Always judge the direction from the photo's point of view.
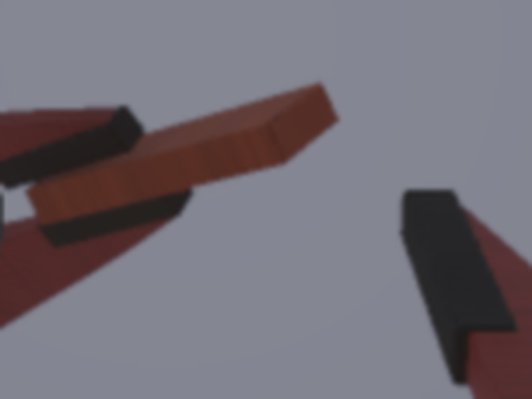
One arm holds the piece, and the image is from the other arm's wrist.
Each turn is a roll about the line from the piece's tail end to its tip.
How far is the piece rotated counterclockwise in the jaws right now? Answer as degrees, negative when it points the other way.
-15

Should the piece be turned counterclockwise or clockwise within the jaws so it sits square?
Counterclockwise
